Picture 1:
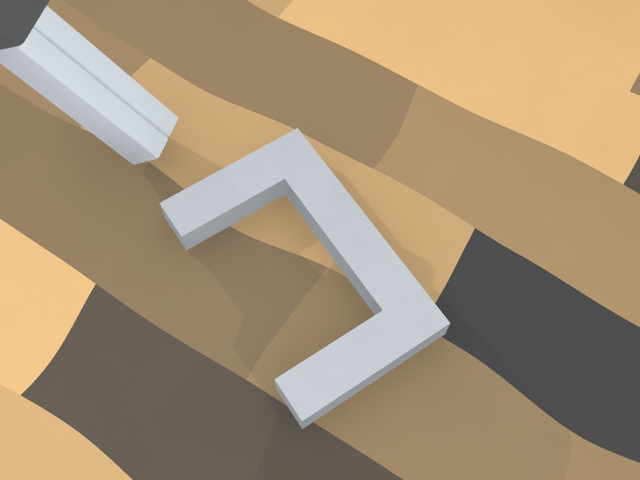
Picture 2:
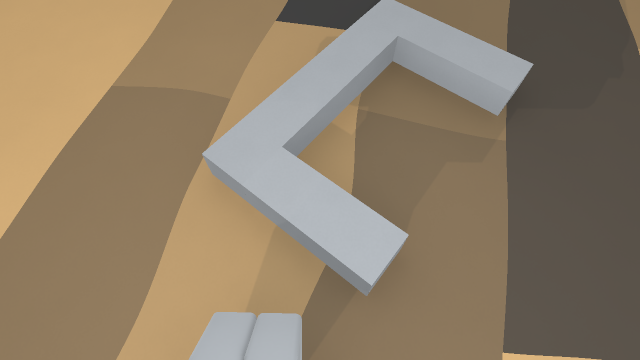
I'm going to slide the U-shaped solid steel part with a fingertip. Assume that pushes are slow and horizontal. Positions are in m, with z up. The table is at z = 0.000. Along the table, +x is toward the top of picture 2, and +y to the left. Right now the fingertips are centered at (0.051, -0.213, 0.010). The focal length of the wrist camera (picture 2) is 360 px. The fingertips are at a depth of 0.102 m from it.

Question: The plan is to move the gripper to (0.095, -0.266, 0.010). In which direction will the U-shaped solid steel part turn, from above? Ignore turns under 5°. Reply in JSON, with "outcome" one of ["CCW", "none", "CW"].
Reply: {"outcome": "CCW"}

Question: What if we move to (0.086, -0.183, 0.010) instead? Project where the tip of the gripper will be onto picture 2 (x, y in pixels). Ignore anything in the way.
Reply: (180, 231)
